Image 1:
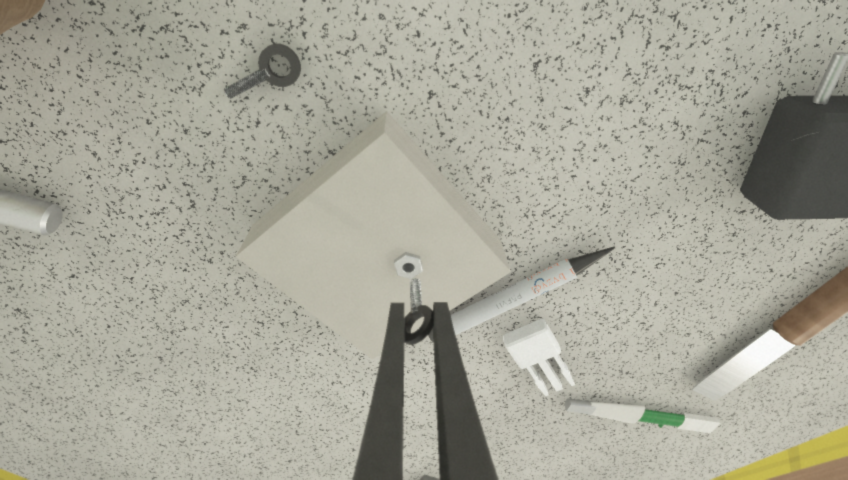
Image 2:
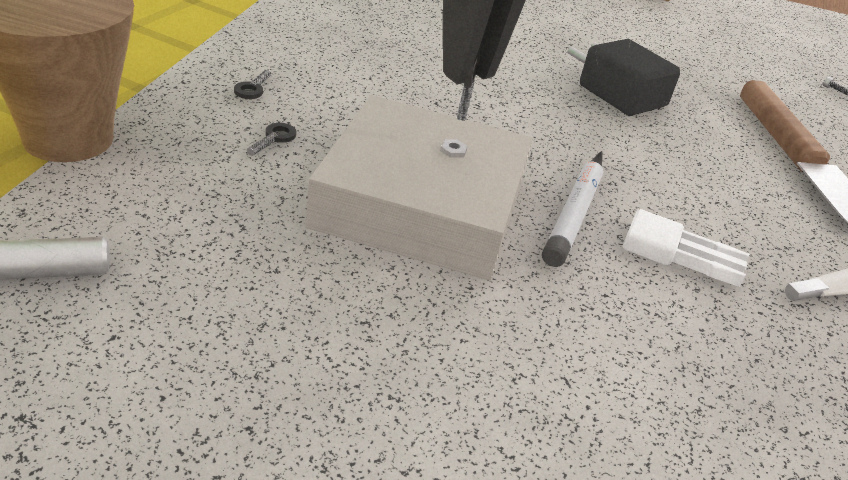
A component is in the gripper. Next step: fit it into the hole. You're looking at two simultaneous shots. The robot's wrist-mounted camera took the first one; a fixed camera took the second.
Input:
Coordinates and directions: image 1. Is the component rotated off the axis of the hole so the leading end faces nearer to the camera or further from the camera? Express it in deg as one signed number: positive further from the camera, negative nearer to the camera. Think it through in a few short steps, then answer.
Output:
If it were straight, the component would be seen about 38° from end-on
It's seen about 39° from end-on
Its rear end leans 39 - 38 = 1° further from the camera, so its leading end points nearer to the camera
So: -1
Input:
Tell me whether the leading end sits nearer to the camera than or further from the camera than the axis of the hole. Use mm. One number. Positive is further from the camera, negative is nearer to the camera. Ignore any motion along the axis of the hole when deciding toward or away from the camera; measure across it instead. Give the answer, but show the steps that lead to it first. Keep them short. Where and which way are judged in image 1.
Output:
Image 1: leading end at (415, 282), hole at (408, 268)
Image 2: leading end at (461, 118), hole at (454, 145)
Let g be the gap along the axis, d the offset away from image 1's camera, and s the offset to the right in image 1
s ≈ 2.4 mm
In image 1 it looks 5.0 mm out along the axis: 0.6 g + 0.8 d - 0.01 s = 5.0
In image 2 it looks 10.8 mm out along the axis: 0.86 g - 0.37 d + 0.34 s = 10.8
Solving: g = 10.8 mm, d = -1.8 mm
So: -1.8
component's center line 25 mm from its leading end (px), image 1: (417, 333)
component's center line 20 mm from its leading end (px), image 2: (471, 73)
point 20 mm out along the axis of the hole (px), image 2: (463, 101)
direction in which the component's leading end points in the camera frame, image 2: [-0.17, 0.77, 0.61]
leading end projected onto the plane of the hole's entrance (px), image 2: (456, 142)
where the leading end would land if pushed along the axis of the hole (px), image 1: (414, 264)
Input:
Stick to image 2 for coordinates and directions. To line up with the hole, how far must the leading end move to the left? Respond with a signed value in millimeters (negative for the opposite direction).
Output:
0.5
